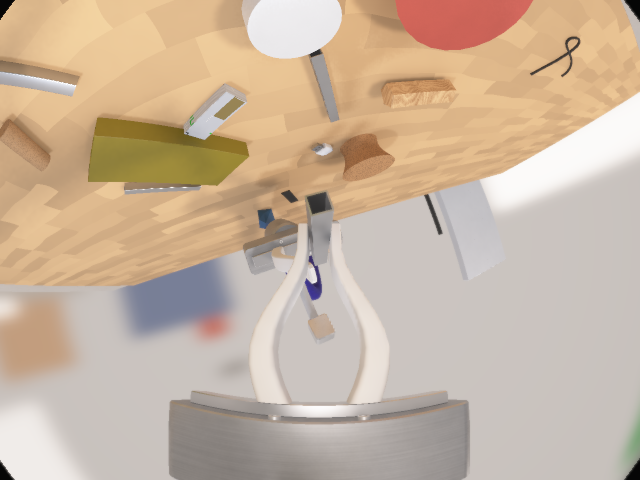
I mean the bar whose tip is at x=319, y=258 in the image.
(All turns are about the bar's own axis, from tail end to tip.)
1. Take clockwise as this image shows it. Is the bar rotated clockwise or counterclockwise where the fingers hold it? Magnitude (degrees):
Counterclockwise, 17 degrees
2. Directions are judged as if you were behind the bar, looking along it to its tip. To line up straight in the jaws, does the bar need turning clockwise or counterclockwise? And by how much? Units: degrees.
Clockwise, 17 degrees
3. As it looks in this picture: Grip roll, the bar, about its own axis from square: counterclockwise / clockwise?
Counterclockwise
